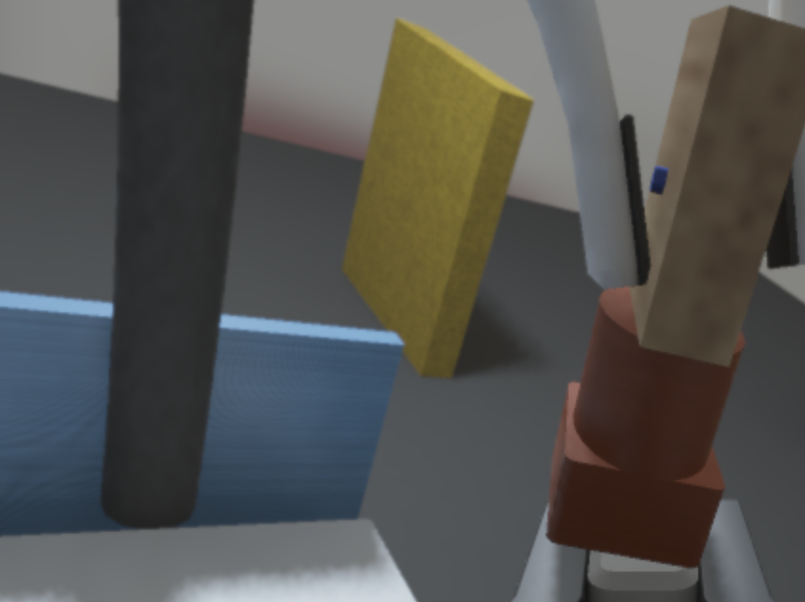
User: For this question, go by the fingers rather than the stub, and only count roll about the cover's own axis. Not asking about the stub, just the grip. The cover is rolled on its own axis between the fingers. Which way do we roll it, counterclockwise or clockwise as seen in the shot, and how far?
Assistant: Counterclockwise, 12°

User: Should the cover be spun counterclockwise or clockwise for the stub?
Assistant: Clockwise

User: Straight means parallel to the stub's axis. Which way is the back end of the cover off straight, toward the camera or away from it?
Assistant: Away from the camera, by 2°.

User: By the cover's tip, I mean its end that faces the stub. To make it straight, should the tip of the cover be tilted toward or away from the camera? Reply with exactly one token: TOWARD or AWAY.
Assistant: AWAY

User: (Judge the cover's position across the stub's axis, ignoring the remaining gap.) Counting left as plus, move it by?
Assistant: -3.2 mm

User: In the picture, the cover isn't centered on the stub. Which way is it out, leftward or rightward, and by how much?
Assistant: Leftward, 3.2 mm

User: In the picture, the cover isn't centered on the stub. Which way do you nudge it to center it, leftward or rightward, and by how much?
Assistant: Rightward, 3.2 mm

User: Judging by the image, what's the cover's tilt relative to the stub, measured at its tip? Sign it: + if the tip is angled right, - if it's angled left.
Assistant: -14°
